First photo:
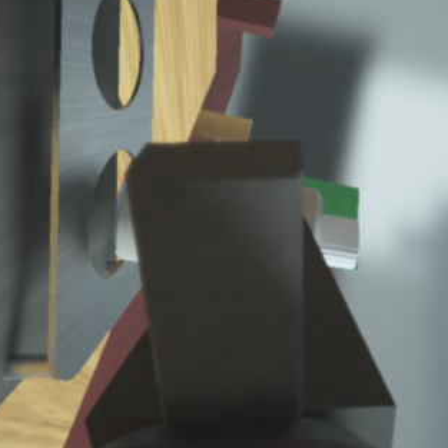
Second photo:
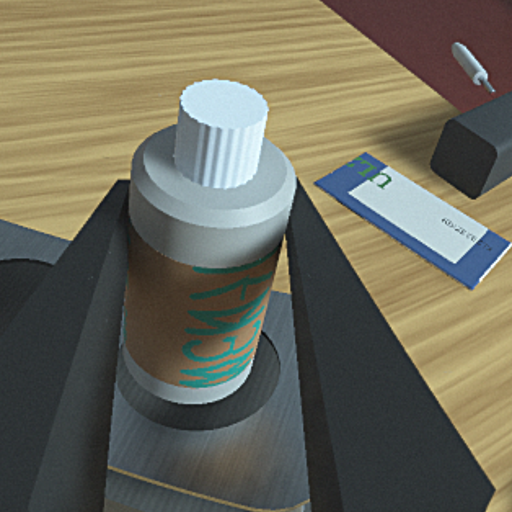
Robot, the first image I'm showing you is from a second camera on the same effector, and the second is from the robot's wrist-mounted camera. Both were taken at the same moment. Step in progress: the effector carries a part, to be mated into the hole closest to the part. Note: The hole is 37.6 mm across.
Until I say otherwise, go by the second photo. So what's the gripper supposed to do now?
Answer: Tilt the part's back end 7 degrees left and 5 degrees away from the camera, pivoting on its leading end. Then push it straight in.
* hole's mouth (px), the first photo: (118, 210)
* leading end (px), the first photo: (132, 208)
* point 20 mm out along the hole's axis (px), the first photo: (183, 210)
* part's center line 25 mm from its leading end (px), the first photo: (213, 221)
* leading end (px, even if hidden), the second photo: (187, 355)
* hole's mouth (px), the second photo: (197, 365)
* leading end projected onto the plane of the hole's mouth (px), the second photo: (188, 369)
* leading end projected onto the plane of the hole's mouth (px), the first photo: (115, 208)

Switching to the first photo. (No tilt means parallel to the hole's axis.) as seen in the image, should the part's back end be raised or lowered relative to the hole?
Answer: it should be raised.
